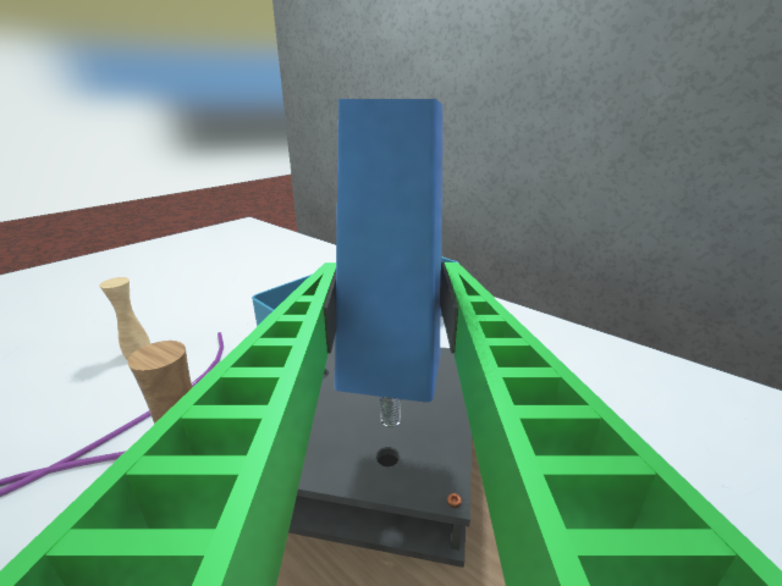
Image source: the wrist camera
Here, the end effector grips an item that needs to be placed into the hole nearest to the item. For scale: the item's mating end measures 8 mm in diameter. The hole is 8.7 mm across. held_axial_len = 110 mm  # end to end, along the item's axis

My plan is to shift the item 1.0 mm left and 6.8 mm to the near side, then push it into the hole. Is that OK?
No. Tilt the item's rear end 5° to the near side, pivoting on its lower end. Then make that move, and guide it straight in.
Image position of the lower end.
[390, 420]
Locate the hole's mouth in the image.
[387, 456]
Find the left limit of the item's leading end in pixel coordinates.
[380, 420]
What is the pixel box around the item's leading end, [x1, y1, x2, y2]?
[380, 413, 400, 427]
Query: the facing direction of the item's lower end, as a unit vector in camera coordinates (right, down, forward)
[-0.01, 0.93, 0.37]
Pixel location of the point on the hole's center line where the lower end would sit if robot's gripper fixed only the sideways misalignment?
[387, 433]
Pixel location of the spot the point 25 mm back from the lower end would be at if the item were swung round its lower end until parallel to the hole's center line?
[390, 367]
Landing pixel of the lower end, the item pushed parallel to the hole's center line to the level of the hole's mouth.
[390, 442]
